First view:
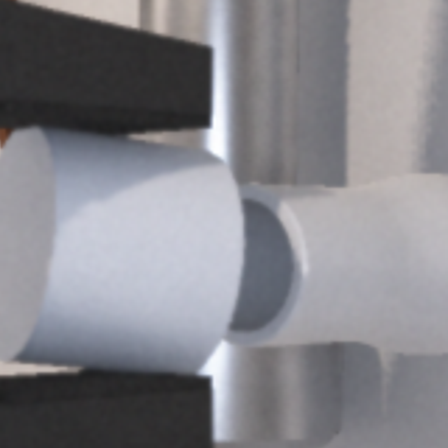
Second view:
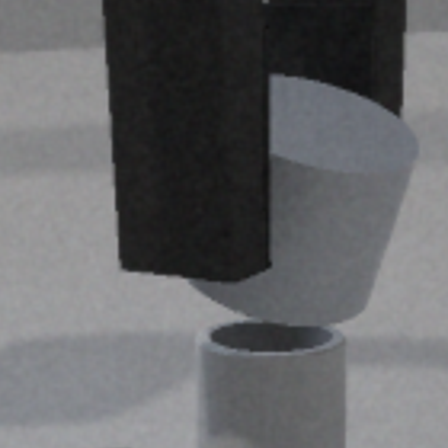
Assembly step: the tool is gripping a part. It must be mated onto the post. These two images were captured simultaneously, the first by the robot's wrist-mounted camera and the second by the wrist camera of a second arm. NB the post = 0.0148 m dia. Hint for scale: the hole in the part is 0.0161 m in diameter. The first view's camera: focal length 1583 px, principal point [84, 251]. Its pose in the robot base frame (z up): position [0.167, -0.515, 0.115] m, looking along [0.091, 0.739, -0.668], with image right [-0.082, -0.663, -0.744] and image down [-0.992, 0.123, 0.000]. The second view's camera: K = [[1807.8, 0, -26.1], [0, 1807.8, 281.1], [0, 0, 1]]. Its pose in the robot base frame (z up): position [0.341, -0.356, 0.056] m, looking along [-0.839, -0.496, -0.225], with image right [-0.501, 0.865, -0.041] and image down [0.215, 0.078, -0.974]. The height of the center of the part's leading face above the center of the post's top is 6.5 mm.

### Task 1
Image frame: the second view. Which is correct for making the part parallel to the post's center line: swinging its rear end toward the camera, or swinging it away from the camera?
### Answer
away
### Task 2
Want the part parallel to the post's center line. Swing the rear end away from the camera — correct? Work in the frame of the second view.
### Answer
yes
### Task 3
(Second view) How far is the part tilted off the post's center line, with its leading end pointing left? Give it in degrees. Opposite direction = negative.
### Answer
15
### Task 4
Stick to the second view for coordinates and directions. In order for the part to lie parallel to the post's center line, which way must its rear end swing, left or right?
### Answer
left
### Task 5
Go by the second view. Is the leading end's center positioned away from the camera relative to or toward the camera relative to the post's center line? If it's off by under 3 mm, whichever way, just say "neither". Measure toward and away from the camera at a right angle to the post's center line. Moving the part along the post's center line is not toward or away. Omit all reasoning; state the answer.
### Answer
neither
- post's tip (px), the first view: [242, 265]
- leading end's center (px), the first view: [192, 263]
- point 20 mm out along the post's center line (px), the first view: [76, 266]
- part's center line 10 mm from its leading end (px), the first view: [86, 250]
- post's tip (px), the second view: [270, 335]
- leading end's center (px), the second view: [268, 272]
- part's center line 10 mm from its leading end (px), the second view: [295, 183]
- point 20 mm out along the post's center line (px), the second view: [269, 135]
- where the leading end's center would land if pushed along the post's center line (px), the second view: [269, 336]
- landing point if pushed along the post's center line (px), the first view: [242, 263]
